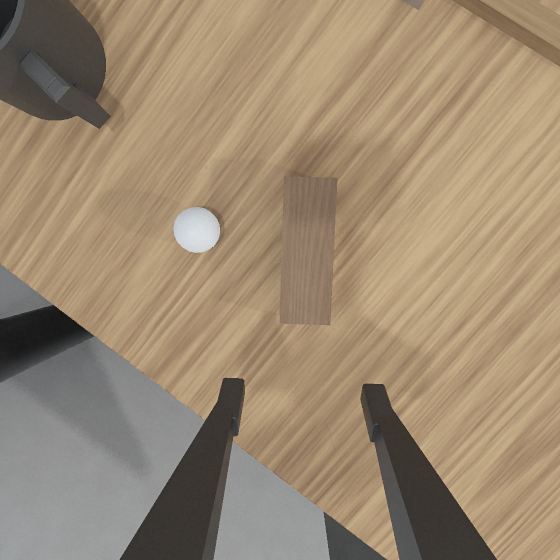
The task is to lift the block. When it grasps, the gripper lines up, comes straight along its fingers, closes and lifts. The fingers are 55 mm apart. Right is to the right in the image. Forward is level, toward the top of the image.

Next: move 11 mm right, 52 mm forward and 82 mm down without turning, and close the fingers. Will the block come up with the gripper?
No
